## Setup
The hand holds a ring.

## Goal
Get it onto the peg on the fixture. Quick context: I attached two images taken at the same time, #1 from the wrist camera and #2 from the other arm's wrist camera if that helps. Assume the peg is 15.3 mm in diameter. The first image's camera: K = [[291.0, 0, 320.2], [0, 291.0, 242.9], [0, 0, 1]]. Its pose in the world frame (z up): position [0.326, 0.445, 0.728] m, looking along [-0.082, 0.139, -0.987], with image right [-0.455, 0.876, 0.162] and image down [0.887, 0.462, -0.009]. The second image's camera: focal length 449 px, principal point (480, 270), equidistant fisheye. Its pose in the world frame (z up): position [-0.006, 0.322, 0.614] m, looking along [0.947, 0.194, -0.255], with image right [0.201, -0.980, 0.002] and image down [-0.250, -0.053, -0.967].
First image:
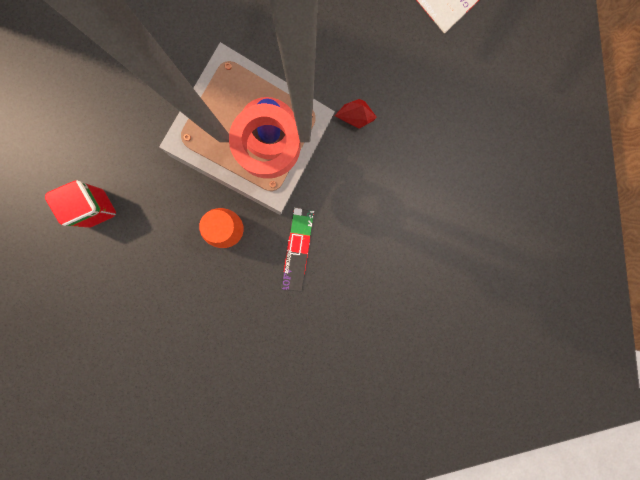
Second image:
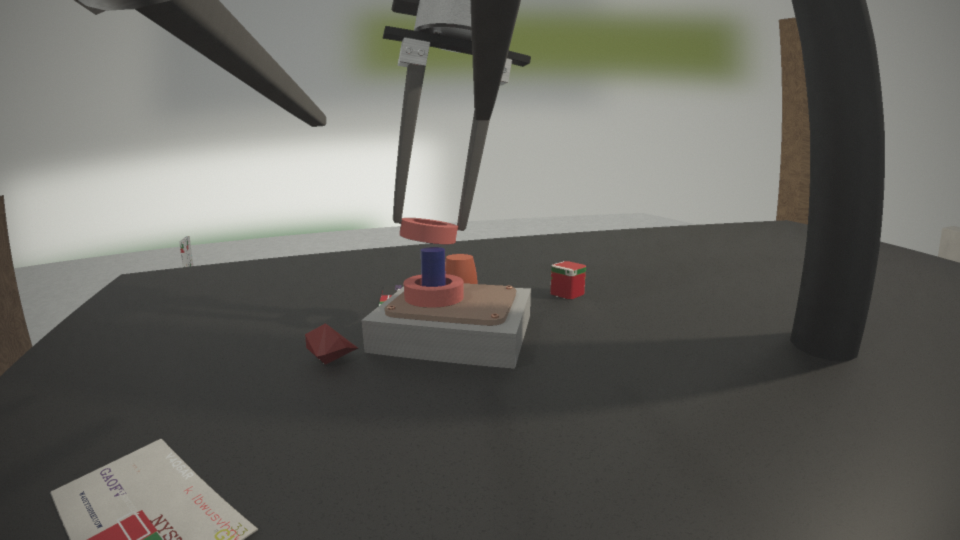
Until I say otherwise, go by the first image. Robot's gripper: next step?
Swing the ring's upper end 9° right, pivoting on its lower end. Move the ring 21 mm to the far side. Then push it straight on.
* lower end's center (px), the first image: (267, 145)
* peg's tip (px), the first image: (268, 111)
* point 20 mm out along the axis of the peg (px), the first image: (267, 94)
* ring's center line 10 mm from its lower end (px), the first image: (264, 139)
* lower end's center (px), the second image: (427, 238)
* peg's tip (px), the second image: (432, 249)
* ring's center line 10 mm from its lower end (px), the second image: (429, 223)
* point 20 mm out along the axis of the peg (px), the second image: (432, 217)
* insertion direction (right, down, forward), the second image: [0.00, 0.97, 0.26]
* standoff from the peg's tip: 3 mm
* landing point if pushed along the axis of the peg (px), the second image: (427, 243)
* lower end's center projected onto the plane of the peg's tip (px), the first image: (267, 147)
